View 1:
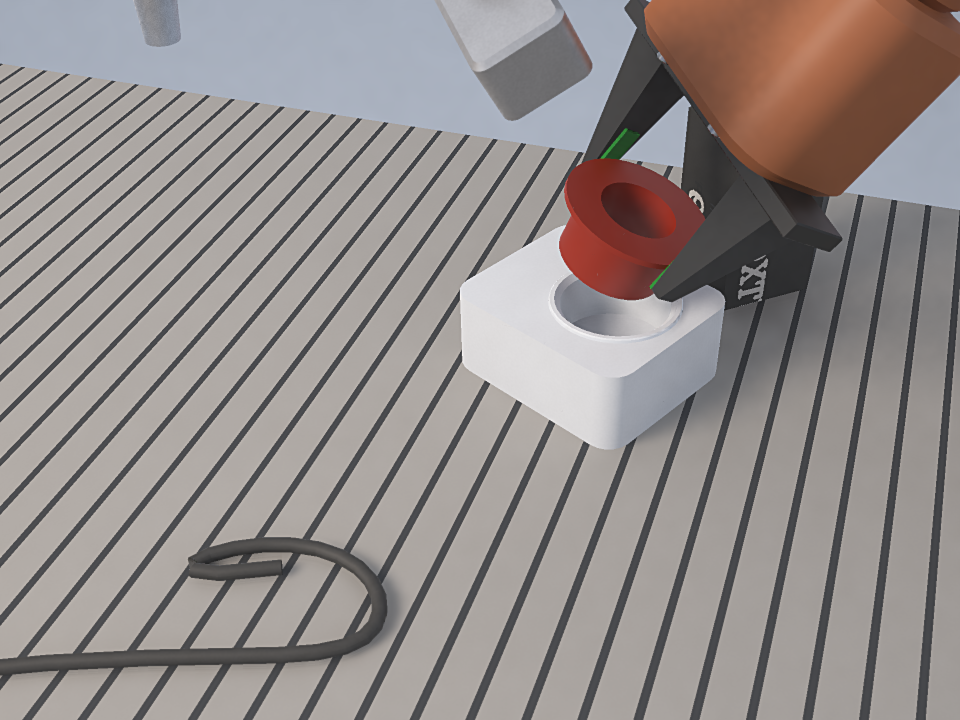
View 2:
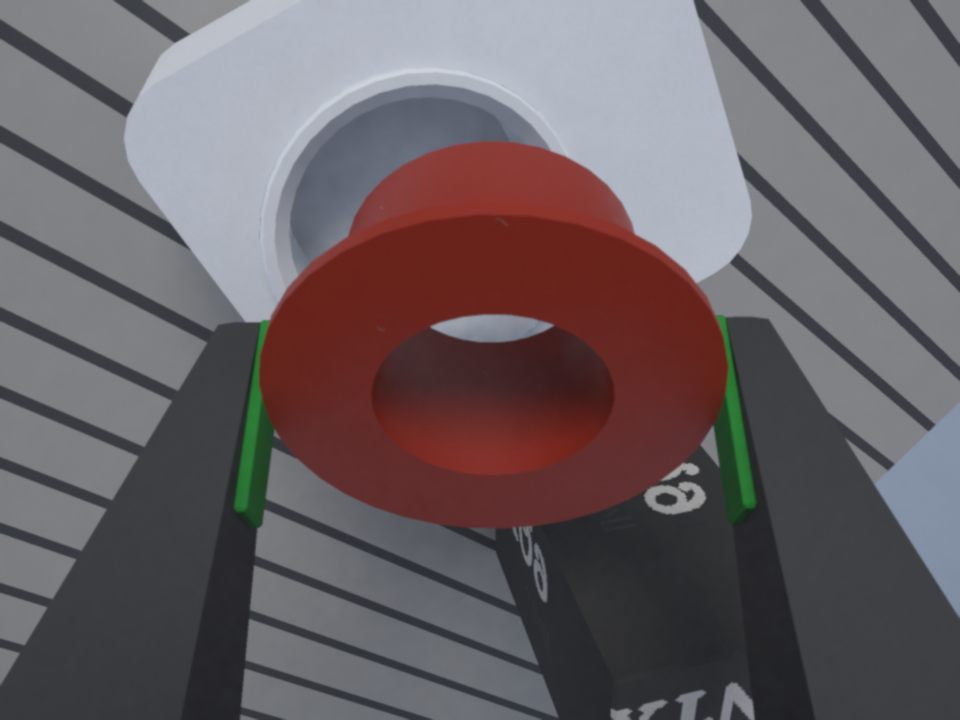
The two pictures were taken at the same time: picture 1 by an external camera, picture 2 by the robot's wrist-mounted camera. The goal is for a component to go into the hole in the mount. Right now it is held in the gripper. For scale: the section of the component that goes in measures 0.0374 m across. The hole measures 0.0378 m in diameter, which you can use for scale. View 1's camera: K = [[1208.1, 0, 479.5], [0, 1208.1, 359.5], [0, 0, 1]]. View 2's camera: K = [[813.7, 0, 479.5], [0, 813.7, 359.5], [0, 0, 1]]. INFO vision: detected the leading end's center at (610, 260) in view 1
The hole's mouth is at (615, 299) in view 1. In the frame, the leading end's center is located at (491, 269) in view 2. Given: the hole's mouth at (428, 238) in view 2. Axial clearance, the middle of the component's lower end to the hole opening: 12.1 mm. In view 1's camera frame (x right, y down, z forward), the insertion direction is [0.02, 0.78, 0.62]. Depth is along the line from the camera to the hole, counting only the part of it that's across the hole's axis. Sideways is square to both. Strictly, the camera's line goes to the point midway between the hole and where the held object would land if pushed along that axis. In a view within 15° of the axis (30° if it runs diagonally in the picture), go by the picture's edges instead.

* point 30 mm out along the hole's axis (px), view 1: (620, 223)
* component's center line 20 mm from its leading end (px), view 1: (635, 216)
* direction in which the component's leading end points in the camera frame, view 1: [-0.33, 0.65, 0.68]
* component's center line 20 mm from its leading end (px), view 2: (492, 384)
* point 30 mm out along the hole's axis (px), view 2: (480, 336)
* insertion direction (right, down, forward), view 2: [-0.24, -0.48, 0.84]
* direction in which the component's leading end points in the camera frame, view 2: [0.00, -0.72, 0.69]
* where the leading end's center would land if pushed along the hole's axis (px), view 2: (469, 236)
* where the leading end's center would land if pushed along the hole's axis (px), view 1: (608, 289)
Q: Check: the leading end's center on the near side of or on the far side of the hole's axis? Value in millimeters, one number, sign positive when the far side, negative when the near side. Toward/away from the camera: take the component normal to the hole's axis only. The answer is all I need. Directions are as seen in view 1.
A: +5.4
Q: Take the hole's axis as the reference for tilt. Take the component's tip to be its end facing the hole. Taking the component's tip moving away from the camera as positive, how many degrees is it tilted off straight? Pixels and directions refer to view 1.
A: 5°
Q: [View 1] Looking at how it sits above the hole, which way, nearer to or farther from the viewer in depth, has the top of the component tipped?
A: Toward the viewer
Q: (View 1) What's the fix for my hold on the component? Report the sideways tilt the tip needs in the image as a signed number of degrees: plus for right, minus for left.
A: 21°
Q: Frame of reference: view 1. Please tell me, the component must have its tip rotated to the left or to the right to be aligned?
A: To the right.
